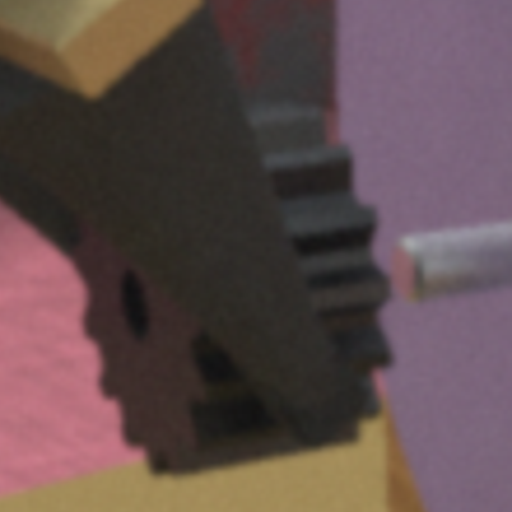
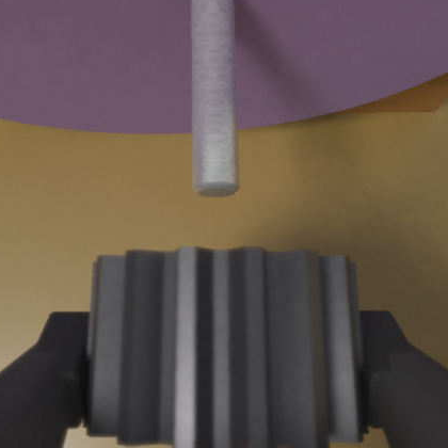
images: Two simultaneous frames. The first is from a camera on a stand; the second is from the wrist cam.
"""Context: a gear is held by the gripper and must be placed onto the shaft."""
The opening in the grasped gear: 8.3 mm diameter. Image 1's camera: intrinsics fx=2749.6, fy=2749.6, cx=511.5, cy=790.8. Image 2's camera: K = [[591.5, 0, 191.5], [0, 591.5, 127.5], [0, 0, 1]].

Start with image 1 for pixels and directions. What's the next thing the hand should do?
Shift the gear 1 mm down in the image and 1 mm away from the camera. Then guide it straight on.
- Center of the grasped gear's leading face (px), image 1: (317, 275)
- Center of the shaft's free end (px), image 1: (403, 271)
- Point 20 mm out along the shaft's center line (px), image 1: (247, 293)
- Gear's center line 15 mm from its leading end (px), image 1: (197, 295)
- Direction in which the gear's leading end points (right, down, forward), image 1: [0.88, -0.23, 0.42]
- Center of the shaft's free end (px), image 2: (215, 192)
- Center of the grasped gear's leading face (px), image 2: (222, 264)
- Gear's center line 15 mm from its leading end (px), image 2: (223, 369)
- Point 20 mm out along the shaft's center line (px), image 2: (217, 322)
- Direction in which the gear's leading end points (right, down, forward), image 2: [0.01, -0.94, 0.33]
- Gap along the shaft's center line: 11 mm
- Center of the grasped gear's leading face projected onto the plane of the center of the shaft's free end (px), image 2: (221, 191)
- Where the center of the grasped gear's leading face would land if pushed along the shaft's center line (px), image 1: (406, 263)
